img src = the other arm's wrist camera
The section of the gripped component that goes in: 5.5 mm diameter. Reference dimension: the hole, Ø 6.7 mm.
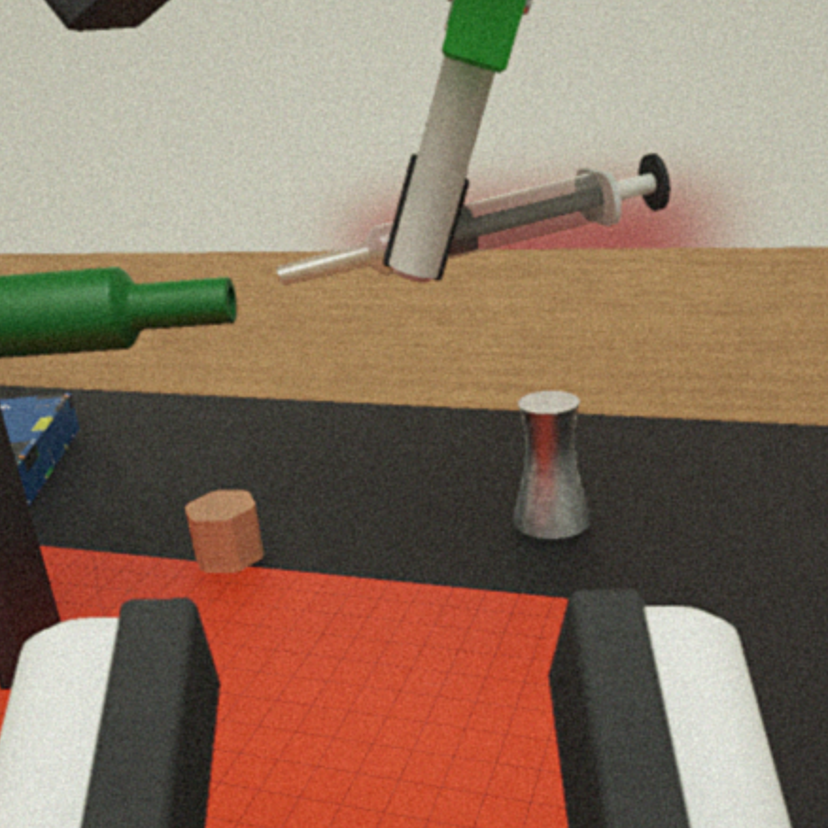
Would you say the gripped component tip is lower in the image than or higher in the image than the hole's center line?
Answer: Higher
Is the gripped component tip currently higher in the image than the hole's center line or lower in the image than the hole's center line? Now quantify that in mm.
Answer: Higher, 4.5 mm
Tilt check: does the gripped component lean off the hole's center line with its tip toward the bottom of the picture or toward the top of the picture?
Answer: Down
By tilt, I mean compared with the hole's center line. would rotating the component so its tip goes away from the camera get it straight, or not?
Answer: yes
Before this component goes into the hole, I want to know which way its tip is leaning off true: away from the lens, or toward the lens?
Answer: Toward the lens
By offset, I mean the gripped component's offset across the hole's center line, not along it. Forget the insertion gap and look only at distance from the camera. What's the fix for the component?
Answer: Move it away from the camera.
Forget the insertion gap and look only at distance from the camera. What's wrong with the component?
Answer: Too close to the camera.
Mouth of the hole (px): [231, 300]
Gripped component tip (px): [278, 276]
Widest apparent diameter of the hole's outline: 29 px
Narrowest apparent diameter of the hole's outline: 7 px
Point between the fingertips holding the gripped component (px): [413, 262]
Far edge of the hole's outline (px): [235, 299]
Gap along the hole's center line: 12.3 mm
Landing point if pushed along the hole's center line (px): [225, 280]
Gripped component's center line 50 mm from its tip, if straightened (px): [498, 260]
